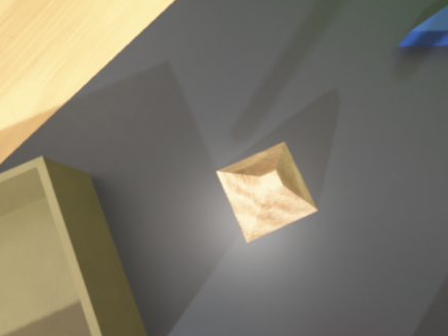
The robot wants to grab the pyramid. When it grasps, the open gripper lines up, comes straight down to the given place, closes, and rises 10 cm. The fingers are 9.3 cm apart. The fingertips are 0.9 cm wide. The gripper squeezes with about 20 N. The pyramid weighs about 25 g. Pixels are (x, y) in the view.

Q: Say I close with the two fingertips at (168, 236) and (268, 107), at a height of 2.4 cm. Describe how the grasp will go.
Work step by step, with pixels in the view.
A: Way in: clear.
Between the pads: nothing. They close 0.5 cm to the side of it.
Answer: The fingers miss it, and close on air.
